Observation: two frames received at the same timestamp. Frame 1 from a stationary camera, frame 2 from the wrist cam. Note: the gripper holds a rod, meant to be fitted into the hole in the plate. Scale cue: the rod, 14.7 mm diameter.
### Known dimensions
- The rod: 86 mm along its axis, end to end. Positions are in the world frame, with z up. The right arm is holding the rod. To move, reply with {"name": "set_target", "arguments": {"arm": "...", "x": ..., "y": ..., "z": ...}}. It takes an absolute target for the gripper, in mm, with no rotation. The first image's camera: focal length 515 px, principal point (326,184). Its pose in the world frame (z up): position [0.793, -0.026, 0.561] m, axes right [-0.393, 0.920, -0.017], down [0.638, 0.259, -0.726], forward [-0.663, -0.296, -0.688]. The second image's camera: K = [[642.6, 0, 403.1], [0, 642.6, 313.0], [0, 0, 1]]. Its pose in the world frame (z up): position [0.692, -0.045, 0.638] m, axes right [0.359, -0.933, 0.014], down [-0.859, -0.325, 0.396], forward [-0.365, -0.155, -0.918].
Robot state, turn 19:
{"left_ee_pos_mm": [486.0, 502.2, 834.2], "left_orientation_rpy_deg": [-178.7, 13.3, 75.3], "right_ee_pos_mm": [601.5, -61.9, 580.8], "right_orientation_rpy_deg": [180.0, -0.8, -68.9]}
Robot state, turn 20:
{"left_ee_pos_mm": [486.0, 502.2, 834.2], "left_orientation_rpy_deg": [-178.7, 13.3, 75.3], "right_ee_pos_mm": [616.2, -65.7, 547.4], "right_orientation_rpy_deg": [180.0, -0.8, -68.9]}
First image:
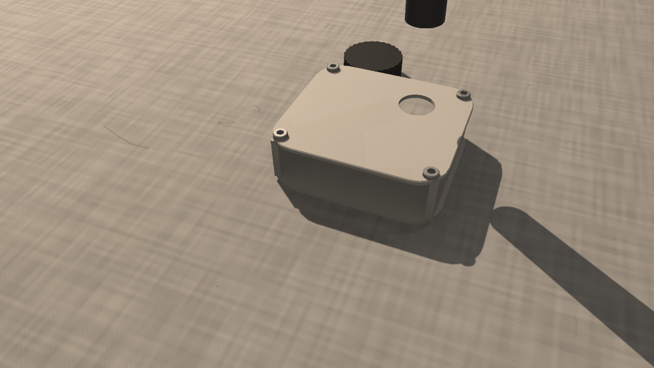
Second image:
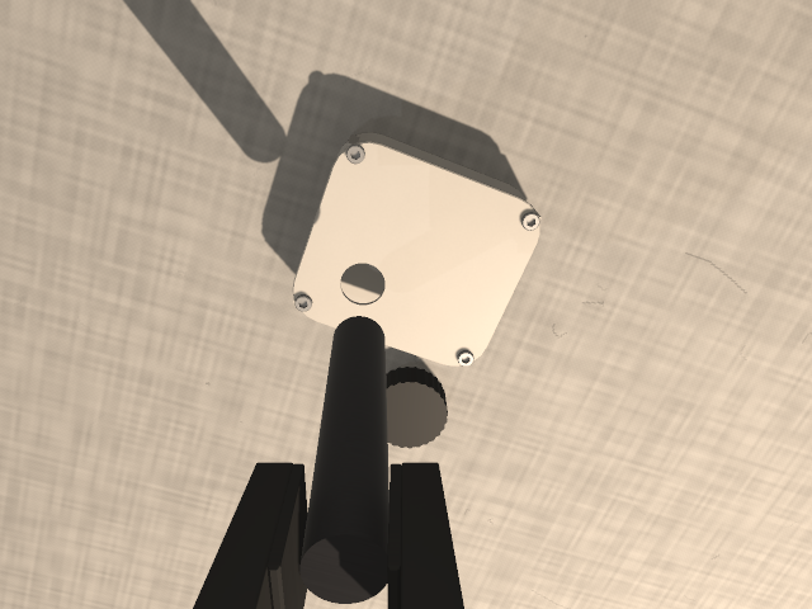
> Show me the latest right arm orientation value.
[180.0, -0.8, -68.9]

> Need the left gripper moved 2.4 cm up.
{"name": "set_target", "arguments": {"arm": "left", "x": 486.0, "y": 502.2, "z": 858.2}}
